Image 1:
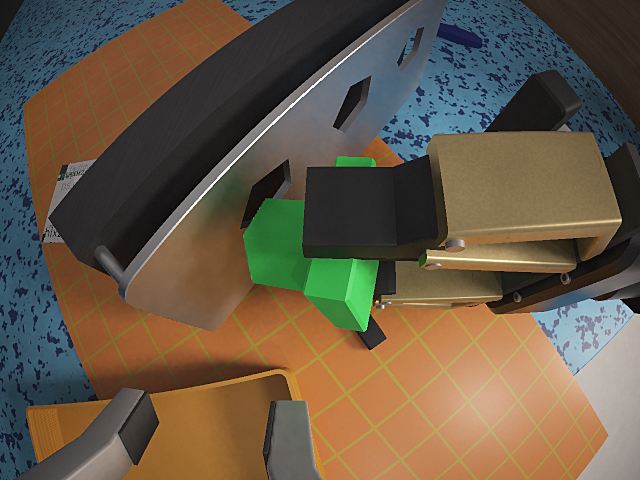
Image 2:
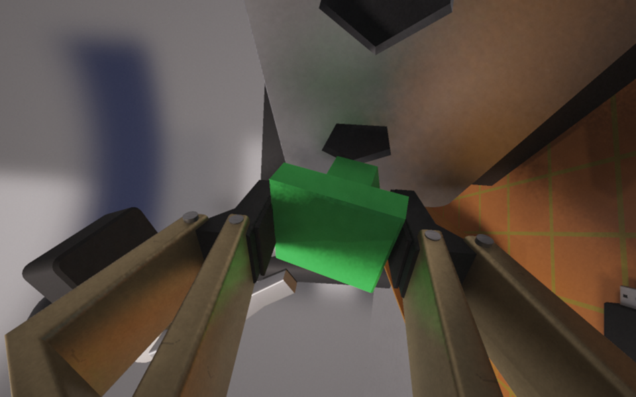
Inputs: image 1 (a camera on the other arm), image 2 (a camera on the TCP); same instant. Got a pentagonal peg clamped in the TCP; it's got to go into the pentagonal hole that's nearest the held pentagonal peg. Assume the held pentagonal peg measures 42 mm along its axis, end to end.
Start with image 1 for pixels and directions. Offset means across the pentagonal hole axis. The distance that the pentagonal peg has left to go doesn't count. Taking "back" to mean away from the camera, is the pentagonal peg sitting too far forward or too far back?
too far forward
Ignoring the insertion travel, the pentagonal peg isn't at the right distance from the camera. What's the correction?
Move it farther from the camera.
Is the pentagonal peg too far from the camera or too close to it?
Too close to the camera, by 3.9 mm.
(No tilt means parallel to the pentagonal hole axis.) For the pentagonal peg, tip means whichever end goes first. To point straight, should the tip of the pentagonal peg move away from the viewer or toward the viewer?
toward
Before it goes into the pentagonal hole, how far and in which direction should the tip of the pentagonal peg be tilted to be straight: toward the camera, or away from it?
10° toward the camera
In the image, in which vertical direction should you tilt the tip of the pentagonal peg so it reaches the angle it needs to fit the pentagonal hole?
Up
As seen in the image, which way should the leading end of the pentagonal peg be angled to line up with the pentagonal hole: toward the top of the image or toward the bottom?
top
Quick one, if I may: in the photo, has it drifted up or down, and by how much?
Down, 15.6 mm
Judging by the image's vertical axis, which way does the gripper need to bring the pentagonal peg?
Up
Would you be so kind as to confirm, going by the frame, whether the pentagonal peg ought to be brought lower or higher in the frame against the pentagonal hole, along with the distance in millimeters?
Higher, 15.6 mm
